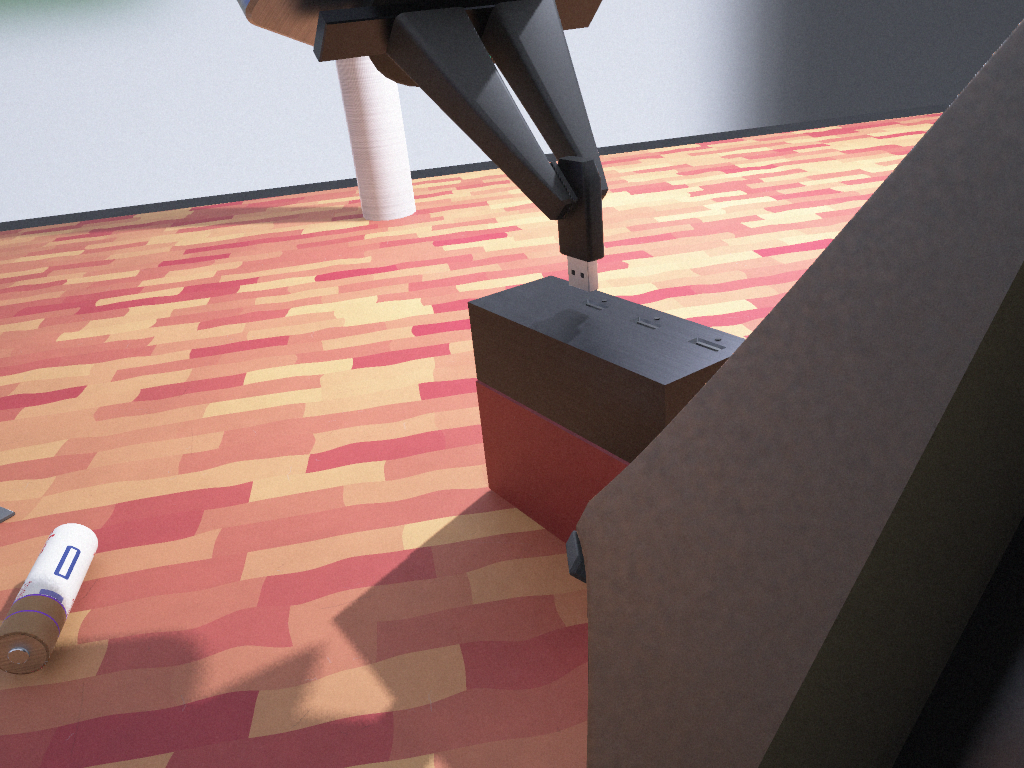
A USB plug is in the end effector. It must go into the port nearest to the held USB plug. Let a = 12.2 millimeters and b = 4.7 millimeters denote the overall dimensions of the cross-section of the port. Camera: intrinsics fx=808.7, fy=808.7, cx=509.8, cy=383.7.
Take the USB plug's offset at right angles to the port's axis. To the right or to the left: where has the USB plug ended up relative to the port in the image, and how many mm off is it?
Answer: To the left, 3.4 mm
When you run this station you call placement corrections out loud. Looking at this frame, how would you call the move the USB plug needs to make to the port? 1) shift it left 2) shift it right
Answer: 2
